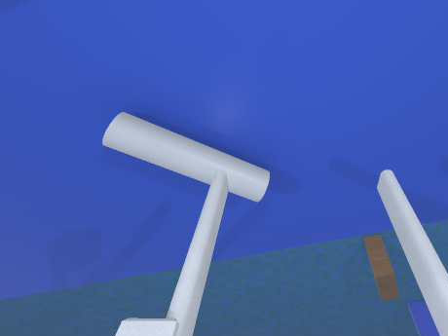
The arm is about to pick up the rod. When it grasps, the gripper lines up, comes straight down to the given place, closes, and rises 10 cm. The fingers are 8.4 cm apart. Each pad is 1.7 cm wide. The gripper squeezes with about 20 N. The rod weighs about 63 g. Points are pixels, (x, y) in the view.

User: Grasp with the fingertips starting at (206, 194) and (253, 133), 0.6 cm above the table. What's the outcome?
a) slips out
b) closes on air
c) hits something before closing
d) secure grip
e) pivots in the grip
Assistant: a
